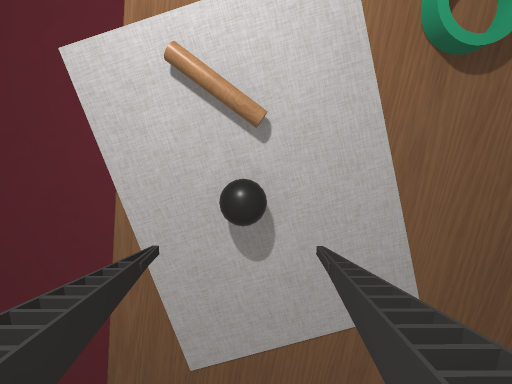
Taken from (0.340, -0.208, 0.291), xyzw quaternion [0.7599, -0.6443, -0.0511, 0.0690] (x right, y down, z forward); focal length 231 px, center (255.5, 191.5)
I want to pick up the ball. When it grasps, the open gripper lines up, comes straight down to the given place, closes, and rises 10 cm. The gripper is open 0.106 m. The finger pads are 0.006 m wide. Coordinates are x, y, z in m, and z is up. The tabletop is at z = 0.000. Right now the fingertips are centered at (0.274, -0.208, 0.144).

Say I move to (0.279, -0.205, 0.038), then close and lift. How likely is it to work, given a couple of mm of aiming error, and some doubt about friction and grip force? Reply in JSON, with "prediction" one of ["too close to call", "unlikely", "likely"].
{"prediction": "too close to call"}

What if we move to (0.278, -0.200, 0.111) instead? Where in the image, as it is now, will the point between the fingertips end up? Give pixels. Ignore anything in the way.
(231, 226)

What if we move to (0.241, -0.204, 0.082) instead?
(232, 254)
